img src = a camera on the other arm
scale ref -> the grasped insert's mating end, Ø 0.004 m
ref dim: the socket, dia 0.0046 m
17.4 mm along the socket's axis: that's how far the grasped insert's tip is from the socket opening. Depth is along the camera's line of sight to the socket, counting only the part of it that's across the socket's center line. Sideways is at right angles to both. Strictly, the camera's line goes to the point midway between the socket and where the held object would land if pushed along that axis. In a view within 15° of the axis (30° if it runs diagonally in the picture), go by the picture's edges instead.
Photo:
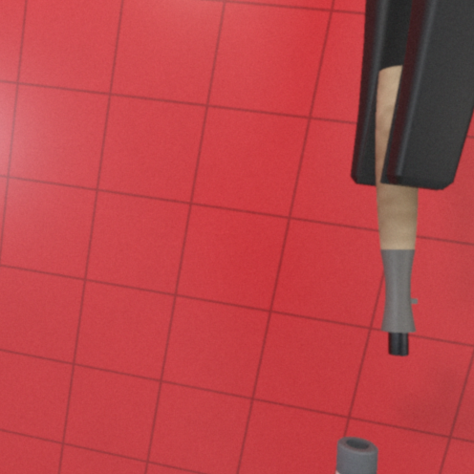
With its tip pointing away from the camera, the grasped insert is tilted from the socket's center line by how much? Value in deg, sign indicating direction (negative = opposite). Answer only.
-5
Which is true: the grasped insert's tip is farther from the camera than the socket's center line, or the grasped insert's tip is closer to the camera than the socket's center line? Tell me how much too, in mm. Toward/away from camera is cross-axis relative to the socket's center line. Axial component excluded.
12 mm farther
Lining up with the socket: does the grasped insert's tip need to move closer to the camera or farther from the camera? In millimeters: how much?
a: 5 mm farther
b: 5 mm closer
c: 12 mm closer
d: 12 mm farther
c
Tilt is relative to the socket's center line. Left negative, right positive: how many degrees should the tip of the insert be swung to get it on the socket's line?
-3°
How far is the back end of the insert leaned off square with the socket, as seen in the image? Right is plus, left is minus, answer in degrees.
-3°
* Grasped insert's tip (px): (398, 354)
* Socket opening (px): (357, 444)
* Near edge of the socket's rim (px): (356, 448)
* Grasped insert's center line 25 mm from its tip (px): (397, 242)
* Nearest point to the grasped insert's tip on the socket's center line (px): (361, 365)
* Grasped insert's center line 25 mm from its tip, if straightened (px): (405, 242)
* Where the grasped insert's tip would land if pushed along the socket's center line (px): (394, 429)
